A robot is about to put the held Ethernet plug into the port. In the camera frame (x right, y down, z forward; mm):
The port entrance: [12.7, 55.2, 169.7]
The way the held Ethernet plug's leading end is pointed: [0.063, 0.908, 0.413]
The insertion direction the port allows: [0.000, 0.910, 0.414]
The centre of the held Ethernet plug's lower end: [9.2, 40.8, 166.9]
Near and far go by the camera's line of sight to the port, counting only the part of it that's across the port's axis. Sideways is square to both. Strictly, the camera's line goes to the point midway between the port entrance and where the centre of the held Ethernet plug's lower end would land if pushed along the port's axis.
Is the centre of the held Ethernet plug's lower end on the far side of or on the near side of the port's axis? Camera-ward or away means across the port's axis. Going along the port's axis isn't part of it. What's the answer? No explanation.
Far side
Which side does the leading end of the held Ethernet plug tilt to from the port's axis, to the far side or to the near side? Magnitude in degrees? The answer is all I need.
0°
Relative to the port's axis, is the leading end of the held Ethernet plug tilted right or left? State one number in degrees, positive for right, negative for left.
4
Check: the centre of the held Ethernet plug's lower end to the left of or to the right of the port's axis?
Left
